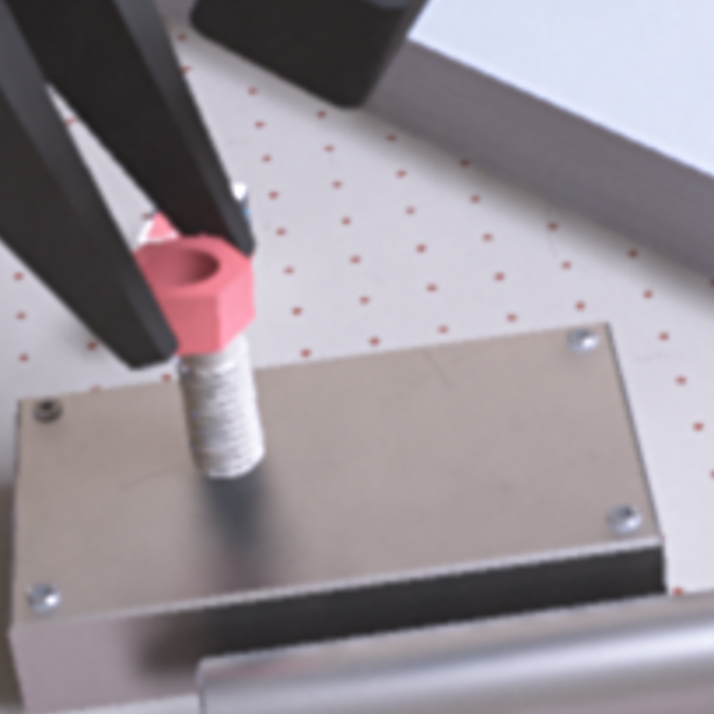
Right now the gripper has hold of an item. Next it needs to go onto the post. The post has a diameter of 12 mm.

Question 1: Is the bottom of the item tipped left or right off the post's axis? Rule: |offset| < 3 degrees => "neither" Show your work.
Bottom at (184, 324)
10 mm back along its center line: (181, 268)
If it were straight, that would be at (176, 273)
The difference has a component of 5.9 px right
At about 6.45 px/mm, that's 5.9 / 6.45 = 0.9 mm
Its back end leans asin(0.9 / 10) = 5° that way, so its bottom points left
So: Left
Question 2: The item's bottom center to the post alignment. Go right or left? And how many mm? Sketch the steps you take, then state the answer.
Bottom at (184, 324), post at (209, 347)
Gap along the axis ≈ 8.8 mm
Pushed straight on, it lands at (192, 367)
Its miss has a component of 20.7 px left
Scale that way ≈ 6.29 px/mm
Offset = 20.7 / 6.29 = 3.3 mm
So: Right, 3.3 mm
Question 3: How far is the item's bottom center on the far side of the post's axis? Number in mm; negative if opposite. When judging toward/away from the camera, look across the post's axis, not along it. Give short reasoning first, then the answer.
Bottom at (184, 324), post at (209, 347)
Gap along the axis ≈ 8.8 mm
Pushed straight on, it lands at (192, 367)
Its miss has a component of 16.6 px toward the camera
Scale that way ≈ 3.88 px/mm
Offset = 16.6 / 3.88 = 4.3 mm
So: -4.3
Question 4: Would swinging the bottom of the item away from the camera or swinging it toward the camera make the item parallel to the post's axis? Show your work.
If it were straight, the item would be seen about 53° from end-on
It's seen about 60° from end-on
Its back end leans 60 - 53 = 7° away from the camera, so its bottom points toward the camera
So: Away
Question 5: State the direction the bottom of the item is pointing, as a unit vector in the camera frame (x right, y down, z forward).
[0.03, 0.92, 0.39]
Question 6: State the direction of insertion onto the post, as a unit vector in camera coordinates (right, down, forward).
[0.10, 0.85, 0.52]
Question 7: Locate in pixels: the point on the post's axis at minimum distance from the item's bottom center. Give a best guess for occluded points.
(202, 304)
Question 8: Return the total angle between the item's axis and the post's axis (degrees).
9 degrees
